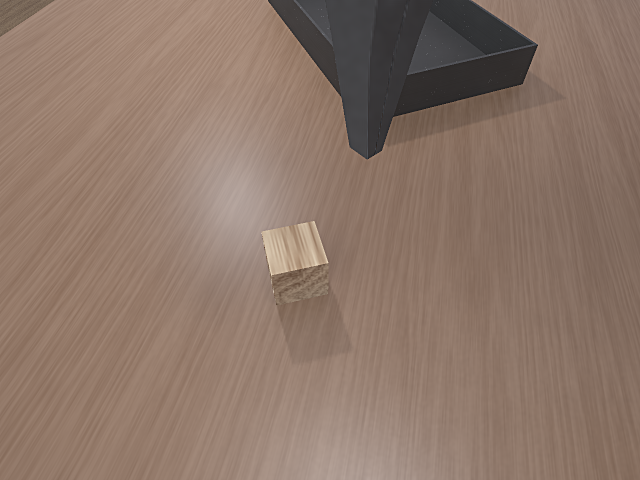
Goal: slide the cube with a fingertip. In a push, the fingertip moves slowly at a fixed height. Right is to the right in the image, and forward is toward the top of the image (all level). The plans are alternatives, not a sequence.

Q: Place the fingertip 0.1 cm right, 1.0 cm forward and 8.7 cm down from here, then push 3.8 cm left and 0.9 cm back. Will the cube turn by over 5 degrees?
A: Yes

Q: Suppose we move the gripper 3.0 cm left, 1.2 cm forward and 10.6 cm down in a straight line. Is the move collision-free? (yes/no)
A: no

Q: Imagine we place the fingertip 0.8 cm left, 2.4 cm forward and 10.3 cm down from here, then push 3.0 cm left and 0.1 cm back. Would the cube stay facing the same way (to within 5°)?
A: No

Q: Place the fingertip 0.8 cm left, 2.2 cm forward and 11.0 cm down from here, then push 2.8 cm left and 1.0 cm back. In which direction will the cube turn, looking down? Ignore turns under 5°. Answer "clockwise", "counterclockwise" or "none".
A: counterclockwise

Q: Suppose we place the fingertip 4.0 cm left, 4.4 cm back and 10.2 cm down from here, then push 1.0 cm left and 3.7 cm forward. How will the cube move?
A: It slides, and turns clockwise by about 25° (seen from above).

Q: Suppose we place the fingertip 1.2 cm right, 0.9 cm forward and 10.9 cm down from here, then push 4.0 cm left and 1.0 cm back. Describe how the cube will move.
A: It slides, and turns clockwise by about 20° (seen from above).

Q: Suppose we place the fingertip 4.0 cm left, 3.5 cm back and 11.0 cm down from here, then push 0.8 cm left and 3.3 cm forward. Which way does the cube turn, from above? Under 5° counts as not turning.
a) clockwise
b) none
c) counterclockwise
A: a

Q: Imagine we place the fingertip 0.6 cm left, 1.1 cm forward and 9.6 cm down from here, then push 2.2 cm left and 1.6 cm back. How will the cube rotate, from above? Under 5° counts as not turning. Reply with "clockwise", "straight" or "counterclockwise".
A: clockwise

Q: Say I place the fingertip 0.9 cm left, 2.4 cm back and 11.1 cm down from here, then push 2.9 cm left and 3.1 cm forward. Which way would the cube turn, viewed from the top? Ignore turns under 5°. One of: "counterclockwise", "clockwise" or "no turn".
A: counterclockwise

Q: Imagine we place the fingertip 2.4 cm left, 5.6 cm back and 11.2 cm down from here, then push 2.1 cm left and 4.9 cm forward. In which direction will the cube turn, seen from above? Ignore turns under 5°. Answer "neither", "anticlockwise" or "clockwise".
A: clockwise
